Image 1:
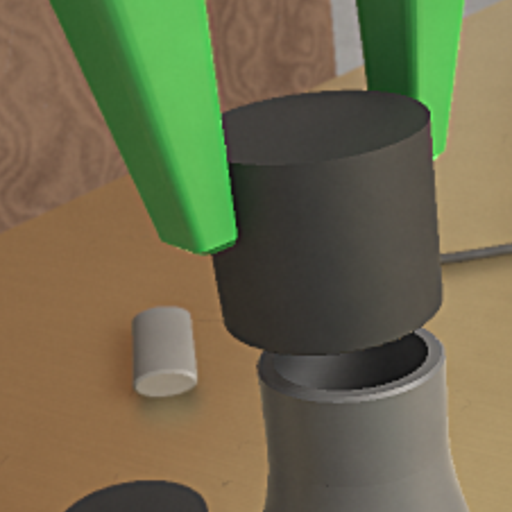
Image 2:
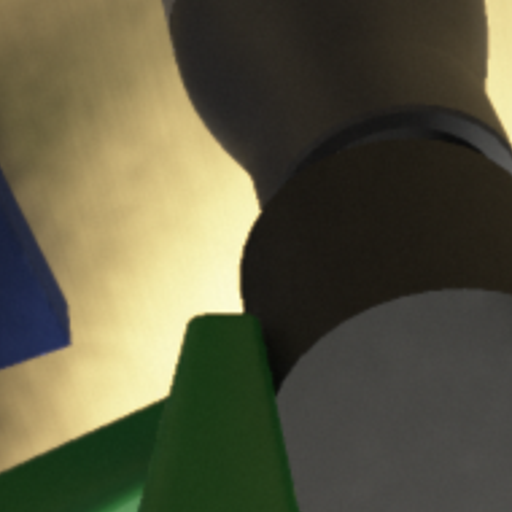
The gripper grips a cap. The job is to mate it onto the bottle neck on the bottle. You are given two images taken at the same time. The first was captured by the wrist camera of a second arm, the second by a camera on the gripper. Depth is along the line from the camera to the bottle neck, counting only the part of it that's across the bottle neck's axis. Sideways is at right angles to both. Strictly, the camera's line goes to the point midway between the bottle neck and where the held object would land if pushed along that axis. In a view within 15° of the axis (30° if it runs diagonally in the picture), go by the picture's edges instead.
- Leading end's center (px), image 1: (333, 306)
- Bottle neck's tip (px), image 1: (350, 354)
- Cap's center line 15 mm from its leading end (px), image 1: (320, 203)
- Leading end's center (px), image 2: (390, 266)
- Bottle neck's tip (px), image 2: (398, 218)
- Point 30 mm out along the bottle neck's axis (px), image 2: (465, 400)
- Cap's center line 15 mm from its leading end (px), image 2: (417, 356)
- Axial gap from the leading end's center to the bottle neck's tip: 8.6 mm
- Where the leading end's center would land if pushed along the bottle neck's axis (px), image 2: (373, 220)
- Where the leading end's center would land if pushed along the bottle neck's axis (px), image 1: (338, 360)
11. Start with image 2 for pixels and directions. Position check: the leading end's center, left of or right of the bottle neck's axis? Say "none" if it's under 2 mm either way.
Left
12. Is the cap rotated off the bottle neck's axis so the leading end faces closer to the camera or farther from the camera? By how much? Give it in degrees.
1.4 deg farther
